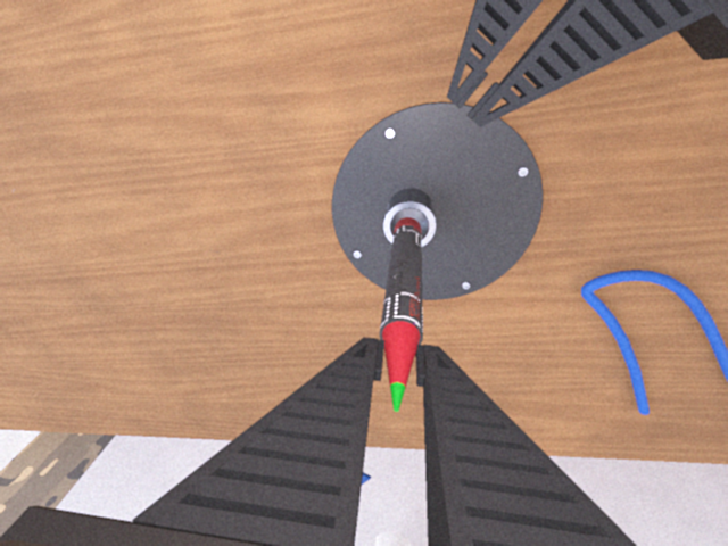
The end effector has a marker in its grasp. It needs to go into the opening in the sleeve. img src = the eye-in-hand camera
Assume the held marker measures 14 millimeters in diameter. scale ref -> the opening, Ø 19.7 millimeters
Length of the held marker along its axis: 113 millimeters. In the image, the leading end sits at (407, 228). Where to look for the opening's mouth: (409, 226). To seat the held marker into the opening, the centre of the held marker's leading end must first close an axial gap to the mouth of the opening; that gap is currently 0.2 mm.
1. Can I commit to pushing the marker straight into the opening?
Yes. It's lined up and straight, so slide it straight in.
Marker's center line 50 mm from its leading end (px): (404, 278)
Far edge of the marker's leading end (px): (407, 239)
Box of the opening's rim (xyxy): [391, 209, 428, 243]
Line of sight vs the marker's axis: 24°
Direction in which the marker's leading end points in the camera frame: [0.14, -0.51, 0.85]
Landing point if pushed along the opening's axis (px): (407, 228)
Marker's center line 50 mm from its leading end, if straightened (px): (404, 278)
